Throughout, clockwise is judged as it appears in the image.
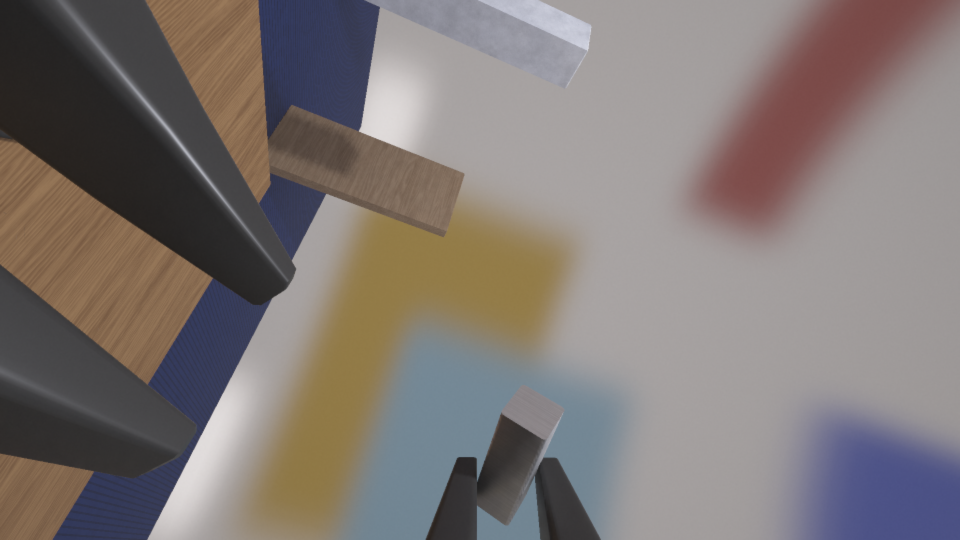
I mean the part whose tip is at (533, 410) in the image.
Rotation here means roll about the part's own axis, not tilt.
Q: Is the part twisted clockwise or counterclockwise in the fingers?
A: clockwise

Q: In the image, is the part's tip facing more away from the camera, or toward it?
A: toward
